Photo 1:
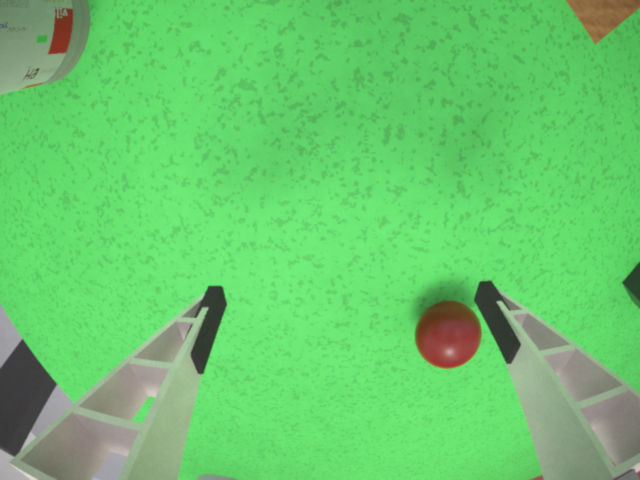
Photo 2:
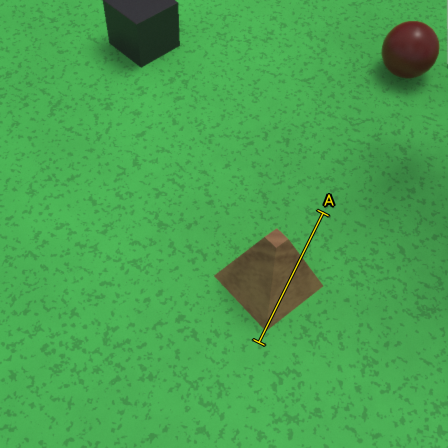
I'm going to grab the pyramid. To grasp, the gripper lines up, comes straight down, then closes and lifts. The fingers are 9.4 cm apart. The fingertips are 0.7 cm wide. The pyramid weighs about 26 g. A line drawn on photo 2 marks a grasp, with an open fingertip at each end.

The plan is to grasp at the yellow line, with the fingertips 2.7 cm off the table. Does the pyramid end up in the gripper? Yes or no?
No
